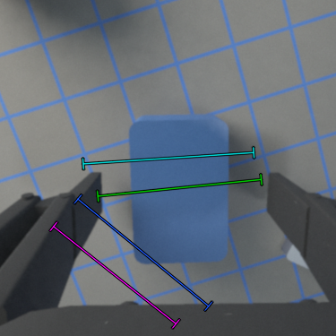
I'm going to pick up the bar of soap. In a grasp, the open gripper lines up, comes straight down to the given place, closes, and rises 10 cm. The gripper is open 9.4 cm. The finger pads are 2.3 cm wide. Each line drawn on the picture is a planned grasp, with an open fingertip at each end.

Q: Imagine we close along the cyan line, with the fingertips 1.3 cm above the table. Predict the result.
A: It's held firmly, and lifts cleanly.
